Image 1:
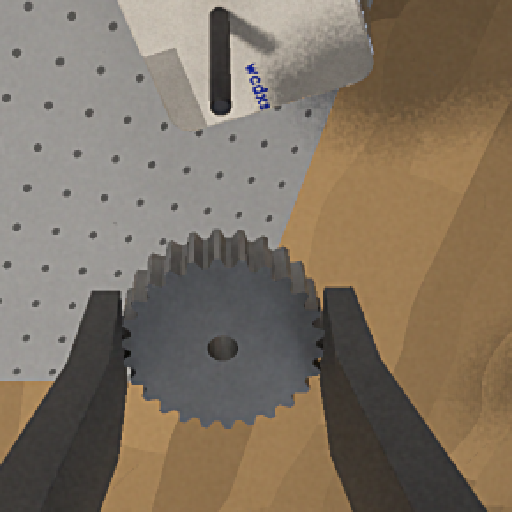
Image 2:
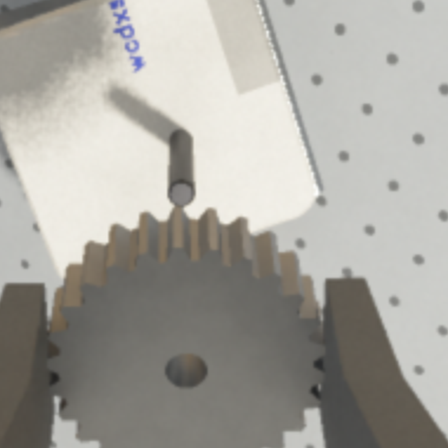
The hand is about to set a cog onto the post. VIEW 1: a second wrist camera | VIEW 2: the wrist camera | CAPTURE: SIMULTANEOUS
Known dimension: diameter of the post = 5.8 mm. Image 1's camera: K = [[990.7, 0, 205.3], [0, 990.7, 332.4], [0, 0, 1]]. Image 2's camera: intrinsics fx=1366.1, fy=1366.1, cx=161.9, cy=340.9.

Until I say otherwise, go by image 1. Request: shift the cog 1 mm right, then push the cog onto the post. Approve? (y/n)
No. Tilt the cog's rear end 12.4° away from the camera, pivoting on its leading end. Then make that move, and push it straight on.
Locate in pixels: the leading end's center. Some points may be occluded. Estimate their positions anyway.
[222, 315]
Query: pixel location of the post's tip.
[220, 107]
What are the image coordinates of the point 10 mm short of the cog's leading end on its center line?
[222, 342]
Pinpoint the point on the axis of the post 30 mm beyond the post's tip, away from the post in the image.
[222, 177]
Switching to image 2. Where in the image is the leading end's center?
[185, 325]
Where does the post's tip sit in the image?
[181, 194]
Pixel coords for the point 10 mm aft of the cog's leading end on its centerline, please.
[186, 362]
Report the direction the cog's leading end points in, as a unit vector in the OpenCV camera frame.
[0.01, -0.55, 0.83]
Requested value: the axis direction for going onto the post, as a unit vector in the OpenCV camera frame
[0.01, -0.36, 0.93]
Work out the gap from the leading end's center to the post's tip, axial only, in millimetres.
77 mm
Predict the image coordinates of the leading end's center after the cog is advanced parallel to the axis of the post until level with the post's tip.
[183, 193]
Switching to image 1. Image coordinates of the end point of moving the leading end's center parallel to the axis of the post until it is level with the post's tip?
[218, 108]
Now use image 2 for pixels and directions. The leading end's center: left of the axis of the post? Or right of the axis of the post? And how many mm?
Right, 1 mm
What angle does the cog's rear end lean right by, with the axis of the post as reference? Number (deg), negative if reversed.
0.1
